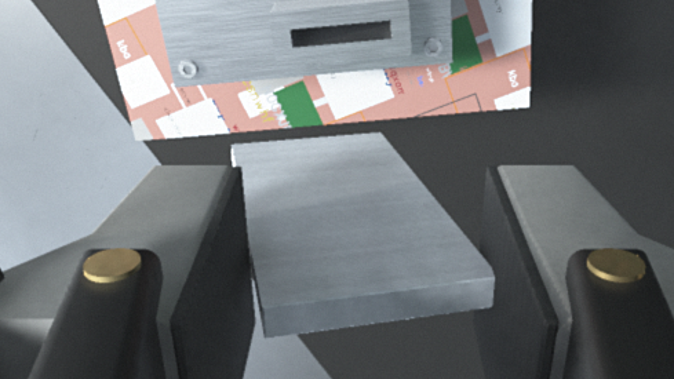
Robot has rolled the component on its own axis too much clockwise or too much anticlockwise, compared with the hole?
clockwise
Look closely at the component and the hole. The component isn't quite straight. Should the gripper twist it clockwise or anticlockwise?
anticlockwise
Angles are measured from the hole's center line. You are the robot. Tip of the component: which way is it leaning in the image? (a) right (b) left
b
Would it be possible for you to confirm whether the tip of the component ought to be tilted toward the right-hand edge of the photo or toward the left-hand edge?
It ought to be tilted toward the right-hand edge.
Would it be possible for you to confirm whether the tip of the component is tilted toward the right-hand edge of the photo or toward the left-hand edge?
It is tilted toward the left-hand edge.
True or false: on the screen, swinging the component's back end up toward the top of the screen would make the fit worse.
True
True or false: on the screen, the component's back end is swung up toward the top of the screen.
True
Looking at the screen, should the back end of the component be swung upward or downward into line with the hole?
downward
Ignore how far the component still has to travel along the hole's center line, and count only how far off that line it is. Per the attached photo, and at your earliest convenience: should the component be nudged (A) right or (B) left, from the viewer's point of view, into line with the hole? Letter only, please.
A
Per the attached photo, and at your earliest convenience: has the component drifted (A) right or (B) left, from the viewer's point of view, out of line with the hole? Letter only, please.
B
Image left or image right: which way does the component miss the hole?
Image left
